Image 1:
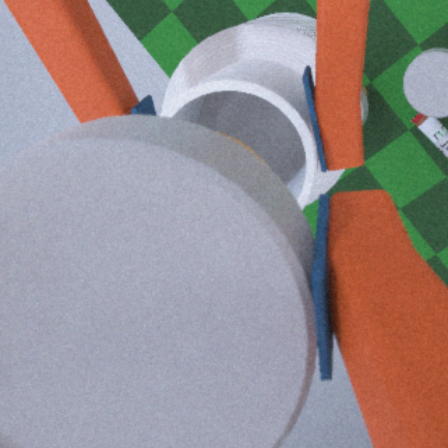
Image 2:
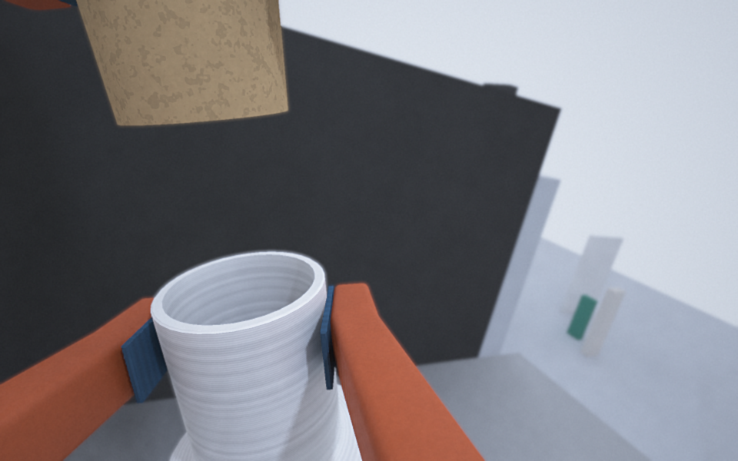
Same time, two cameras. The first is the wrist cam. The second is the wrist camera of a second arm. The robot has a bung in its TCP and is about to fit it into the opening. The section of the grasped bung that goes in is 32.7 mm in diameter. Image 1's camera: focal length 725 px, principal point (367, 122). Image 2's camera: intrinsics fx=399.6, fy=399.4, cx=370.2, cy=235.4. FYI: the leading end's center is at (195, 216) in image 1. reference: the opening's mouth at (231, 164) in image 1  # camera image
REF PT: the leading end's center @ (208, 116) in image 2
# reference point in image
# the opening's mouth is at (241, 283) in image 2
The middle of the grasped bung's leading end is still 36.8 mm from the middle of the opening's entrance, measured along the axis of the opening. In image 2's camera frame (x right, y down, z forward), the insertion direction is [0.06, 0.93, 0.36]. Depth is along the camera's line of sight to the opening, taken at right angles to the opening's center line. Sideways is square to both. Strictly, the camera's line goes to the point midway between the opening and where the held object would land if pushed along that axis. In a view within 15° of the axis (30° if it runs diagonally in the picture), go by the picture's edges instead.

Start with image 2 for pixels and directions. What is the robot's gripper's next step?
It's lined up and straight, so slide it straight in.
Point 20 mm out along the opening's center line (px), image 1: (214, 190)
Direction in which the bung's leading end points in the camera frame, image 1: [-0.02, -0.18, 0.98]
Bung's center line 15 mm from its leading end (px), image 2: (191, 30)
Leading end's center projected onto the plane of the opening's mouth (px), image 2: (241, 284)
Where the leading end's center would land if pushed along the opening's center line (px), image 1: (231, 164)
